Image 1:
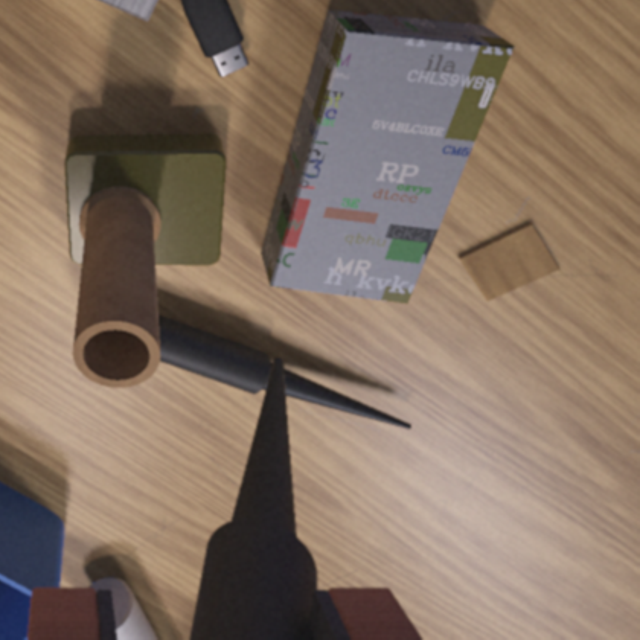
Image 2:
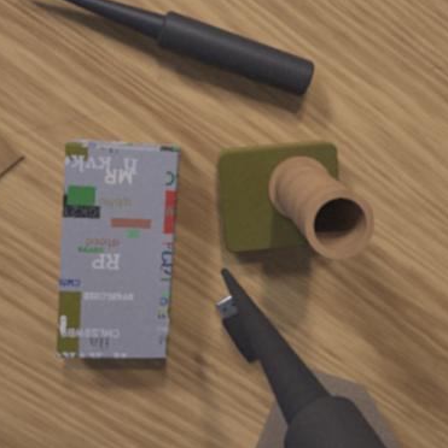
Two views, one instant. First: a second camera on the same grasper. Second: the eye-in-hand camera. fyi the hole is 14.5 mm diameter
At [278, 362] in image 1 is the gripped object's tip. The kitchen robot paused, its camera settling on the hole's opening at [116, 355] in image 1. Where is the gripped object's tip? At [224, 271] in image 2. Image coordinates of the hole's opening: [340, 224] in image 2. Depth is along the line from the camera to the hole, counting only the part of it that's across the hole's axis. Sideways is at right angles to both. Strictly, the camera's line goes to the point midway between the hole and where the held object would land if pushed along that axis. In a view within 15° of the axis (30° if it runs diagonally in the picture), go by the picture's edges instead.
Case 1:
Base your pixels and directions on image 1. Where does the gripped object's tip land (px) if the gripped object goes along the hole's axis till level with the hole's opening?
[271, 335]
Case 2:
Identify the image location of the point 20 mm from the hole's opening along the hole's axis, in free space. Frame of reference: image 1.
[114, 427]
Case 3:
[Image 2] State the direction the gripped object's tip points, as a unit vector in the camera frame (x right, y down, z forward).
[-0.35, -0.28, 0.89]
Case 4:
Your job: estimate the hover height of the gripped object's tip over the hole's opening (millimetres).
7.9 mm
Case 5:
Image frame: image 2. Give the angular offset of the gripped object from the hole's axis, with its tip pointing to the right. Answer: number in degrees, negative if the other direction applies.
-6
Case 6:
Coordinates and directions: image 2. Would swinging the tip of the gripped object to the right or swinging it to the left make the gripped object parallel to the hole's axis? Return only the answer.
right
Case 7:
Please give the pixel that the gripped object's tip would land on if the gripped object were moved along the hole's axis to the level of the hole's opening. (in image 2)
[222, 261]
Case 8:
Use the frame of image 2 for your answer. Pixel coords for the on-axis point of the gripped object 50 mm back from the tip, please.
[313, 416]
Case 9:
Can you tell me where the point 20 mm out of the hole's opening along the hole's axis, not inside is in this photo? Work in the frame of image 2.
[362, 245]
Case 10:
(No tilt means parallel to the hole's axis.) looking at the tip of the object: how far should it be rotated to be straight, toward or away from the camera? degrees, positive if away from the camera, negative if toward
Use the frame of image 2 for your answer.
+17°
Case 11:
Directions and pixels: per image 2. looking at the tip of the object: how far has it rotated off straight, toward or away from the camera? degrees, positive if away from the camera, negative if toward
-17°
